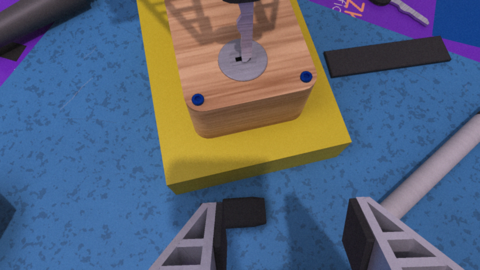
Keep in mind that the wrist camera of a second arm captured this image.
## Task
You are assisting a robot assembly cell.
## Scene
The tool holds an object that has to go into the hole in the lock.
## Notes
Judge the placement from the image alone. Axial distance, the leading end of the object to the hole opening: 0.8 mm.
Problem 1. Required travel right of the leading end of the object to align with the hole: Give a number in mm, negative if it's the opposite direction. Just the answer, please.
-0.6
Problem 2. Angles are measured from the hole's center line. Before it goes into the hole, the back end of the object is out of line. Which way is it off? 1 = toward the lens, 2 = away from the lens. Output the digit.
2
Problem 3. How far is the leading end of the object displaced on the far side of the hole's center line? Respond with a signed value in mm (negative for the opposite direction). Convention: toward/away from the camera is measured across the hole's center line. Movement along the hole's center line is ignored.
-1.6
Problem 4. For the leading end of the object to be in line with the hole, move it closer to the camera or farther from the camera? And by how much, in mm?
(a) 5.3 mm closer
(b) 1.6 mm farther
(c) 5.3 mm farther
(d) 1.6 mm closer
b
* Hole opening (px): (242, 58)
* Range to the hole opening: 14.1 cm
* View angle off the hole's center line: 34 deg
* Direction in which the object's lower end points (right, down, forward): [0.01, 0.49, 0.87]
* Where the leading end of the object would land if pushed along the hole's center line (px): (244, 61)
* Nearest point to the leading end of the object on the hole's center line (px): (242, 57)
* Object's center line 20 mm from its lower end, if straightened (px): (245, 29)
